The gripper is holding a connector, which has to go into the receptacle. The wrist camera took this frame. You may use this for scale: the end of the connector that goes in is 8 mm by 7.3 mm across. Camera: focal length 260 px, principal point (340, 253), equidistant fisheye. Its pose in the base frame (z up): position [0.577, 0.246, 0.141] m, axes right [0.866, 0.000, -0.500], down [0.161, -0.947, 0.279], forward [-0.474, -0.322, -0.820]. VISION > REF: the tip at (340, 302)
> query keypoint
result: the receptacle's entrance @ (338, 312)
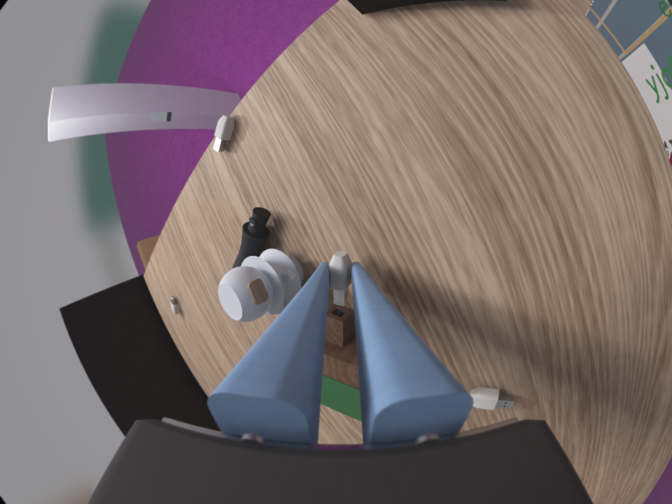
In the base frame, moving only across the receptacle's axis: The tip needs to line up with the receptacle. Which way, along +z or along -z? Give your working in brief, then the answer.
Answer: Move right ≈ -1.2 mm, along [0.86, 0.00, -0.50]
Move farther from the camera ≈ -1.9 mm, along [-0.50, 0.00, -0.86]
z: -1.2 × -0.5 + -1.9 × -0.86 = 2.2 mm
Final answer: +z
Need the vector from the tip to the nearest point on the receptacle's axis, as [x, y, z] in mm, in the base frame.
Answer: [-0.1, 0.0, 2.2]
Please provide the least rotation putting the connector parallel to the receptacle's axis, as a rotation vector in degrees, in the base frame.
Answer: [0, 0, 0]
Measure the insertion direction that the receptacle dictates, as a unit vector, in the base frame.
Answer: [0.00, -1.00, 0.00]
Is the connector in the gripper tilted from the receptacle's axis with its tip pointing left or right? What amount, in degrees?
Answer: 0°
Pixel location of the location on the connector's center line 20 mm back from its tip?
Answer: (340, 272)
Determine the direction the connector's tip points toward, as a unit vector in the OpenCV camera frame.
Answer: [0.01, 0.95, 0.32]
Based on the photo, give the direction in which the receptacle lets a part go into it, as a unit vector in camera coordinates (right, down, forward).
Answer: [0.00, 0.95, 0.32]
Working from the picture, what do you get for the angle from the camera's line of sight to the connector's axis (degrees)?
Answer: 60
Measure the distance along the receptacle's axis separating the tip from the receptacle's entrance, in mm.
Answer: 6.1
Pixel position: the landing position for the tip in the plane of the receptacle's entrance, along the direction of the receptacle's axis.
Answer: (340, 310)
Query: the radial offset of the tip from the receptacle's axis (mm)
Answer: 2.2
